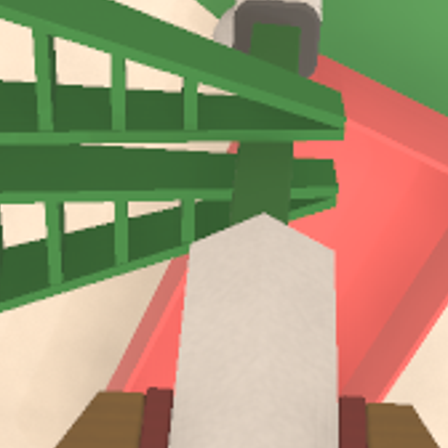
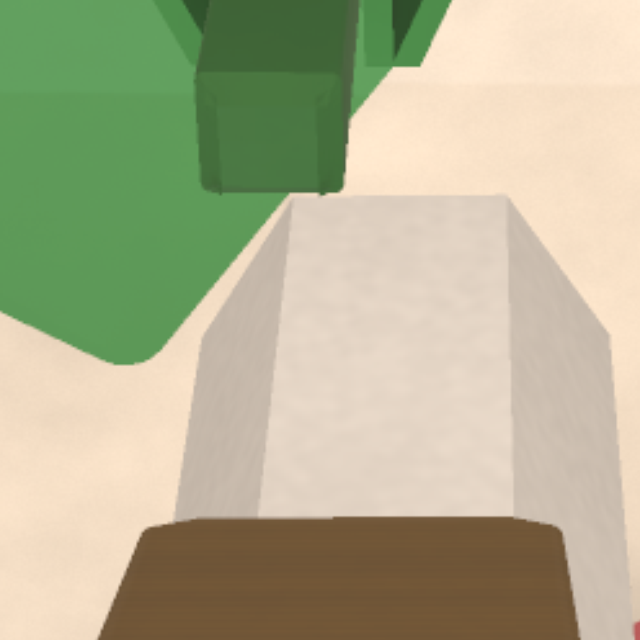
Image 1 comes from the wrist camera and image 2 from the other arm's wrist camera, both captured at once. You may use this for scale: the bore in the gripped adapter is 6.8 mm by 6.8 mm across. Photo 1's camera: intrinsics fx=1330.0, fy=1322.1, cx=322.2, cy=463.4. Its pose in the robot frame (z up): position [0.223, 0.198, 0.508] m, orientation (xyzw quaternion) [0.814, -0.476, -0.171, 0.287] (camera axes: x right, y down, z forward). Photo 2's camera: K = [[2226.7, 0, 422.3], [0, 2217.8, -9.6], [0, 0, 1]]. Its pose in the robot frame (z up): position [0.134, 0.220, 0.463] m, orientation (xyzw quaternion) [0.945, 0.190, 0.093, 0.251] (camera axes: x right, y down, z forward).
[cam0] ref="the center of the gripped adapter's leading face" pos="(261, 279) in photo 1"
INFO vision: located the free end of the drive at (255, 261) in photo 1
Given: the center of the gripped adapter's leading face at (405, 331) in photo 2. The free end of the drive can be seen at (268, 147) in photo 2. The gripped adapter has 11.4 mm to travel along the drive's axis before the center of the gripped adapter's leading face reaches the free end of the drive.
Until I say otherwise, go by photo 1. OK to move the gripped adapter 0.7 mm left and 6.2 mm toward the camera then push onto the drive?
Not yet. That move goes the wrong way. Shift the gripped adapter 0.7 mm left and 6.2 mm away from the camera. Then push it straight on.
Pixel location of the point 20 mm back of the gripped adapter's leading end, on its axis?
(255, 417)
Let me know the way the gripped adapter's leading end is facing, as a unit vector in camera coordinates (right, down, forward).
[-0.01, -0.70, 0.71]
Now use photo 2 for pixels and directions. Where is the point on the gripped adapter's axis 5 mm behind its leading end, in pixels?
(402, 420)
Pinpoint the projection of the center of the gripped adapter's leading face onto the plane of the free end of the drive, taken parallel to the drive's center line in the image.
(412, 164)
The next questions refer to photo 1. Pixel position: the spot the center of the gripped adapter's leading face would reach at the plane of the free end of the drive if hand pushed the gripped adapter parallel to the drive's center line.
(266, 213)
